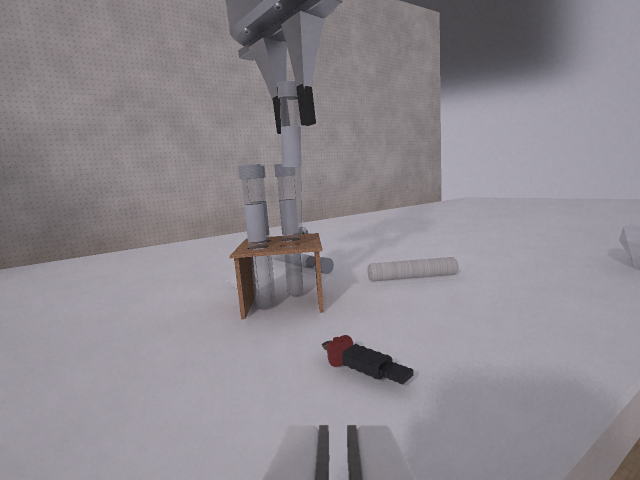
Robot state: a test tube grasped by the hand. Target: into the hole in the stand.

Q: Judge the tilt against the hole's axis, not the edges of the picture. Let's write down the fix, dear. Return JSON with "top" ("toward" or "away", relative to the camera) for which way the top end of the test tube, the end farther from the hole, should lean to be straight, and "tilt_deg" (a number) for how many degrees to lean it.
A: {"top": "away", "tilt_deg": 5}
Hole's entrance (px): (289,244)
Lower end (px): (293,240)
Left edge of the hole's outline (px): (279,245)
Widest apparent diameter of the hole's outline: 21 px
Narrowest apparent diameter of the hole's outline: 4 px
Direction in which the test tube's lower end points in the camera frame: [0.00, 0.97, 0.25]
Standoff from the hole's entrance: 3.3 mm
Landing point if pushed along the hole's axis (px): (293,244)
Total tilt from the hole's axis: 6°
